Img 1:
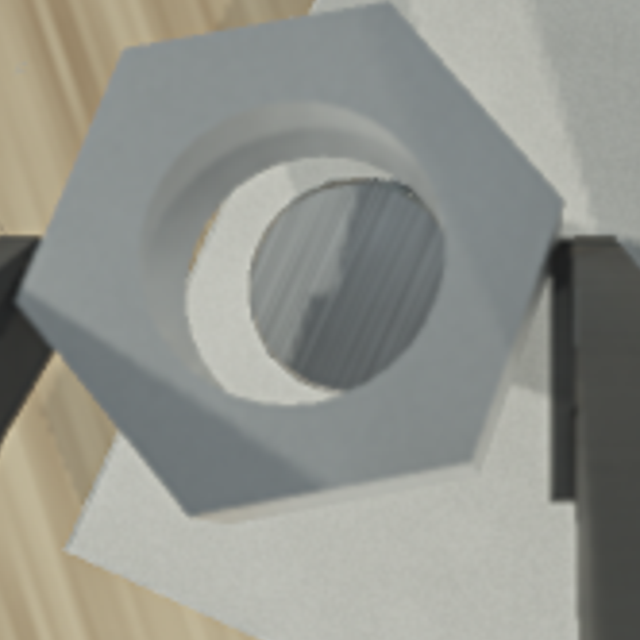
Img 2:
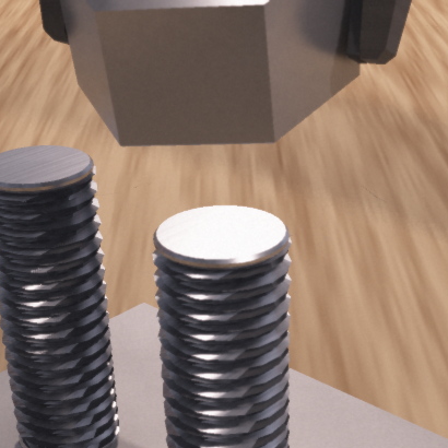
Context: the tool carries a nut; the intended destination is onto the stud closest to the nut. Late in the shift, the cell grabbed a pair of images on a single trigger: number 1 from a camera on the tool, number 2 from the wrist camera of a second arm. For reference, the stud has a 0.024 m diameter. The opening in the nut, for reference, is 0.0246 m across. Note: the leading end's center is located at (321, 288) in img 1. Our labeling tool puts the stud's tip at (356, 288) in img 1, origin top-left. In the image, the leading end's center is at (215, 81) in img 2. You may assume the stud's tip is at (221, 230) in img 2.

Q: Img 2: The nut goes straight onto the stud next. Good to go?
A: No. Swing the nut's rear end 4 degrees to the right and 11 degrees further from the camera, pivoting on its leading end. Move the nut 1.5 mm further from the camera. Then slide it straight on.
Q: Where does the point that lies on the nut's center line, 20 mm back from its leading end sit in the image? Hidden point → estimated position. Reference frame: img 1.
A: (293, 250)
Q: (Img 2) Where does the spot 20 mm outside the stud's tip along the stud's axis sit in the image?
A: (217, 115)
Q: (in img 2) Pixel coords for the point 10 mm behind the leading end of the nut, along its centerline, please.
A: (208, 20)
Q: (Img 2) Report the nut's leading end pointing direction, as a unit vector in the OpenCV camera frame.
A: [0.11, 0.76, 0.65]
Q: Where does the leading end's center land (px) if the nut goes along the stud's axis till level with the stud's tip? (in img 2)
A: (220, 234)
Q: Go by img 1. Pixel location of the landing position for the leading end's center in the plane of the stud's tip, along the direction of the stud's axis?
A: (352, 274)
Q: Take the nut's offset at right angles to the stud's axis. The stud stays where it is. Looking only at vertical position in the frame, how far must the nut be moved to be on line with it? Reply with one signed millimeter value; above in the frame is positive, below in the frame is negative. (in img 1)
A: -1.4 mm
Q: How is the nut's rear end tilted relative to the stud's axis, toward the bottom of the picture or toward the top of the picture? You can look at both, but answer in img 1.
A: up
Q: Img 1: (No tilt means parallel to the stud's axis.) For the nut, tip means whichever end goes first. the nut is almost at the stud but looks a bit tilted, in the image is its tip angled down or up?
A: its tip is angled down.
